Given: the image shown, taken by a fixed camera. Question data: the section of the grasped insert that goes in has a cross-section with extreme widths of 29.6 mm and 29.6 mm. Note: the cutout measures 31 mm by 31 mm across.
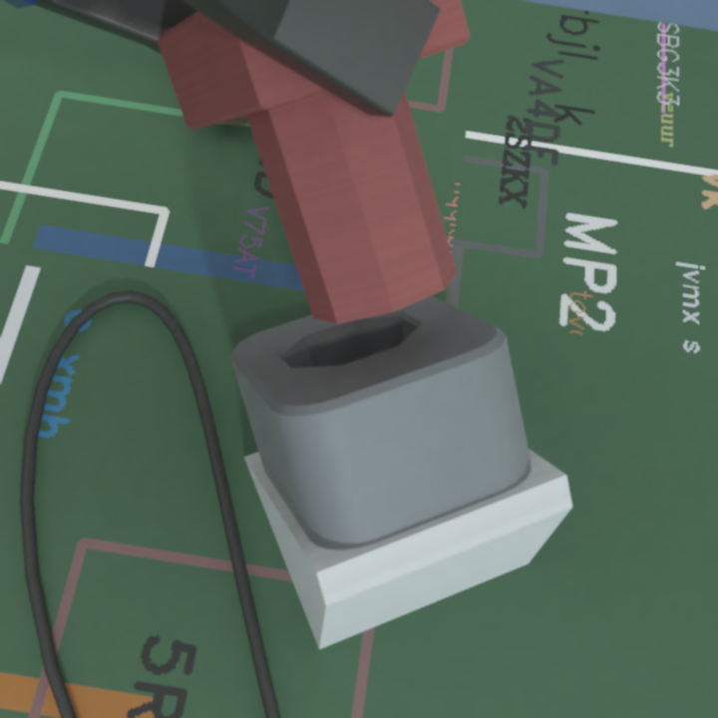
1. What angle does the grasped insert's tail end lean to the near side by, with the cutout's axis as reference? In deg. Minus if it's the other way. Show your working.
If it were straight, the grasped insert would be seen about 74° from end-on
It's seen about 77° from end-on
Its tail end leans 77 - 74 = 3° to the far side, so its tip points to the near side
Answer: -3
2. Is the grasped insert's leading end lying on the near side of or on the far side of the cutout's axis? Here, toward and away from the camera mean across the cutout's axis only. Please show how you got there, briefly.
Tip at [385, 295], cutout at [347, 338]
Gap along the axis ≈ 12.4 mm
Pushed straight in, it lands at [398, 349]
Its miss has a component of 22.8 px to the near side
Scale that way ≈ 1.4 px/mm
Offset = 22.8 / 1.4 = 16.3 mm
Answer: Near side
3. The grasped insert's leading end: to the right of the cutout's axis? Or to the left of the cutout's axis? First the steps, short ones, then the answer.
Tip at [385, 295], cutout at [347, 338]
Gap along the axis ≈ 12.4 mm
Pushed straight in, it lands at [398, 349]
Its miss has a component of 46.5 px right
Scale that way ≈ 4.44 px/mm
Offset = 46.5 / 4.44 = 10.5 mm
Answer: Right
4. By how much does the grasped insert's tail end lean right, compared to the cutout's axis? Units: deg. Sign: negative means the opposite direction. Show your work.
Tip at [385, 295]
30 mm back along its center line: [343, 159]
If it were straight, that would be at [352, 157]
The difference has a component of 9.0 px left
At about 4.89 px/mm, that's 9.0 / 4.89 = 1.8 mm
Its tail end leans asin(1.8 / 30) = 3° that way, so its tip points right
Answer: -3
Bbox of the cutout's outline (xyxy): [280, 312, 414, 365]
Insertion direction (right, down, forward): [0.23, 0.92, 0.33]
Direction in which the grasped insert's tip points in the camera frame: [0.30, 0.92, 0.27]
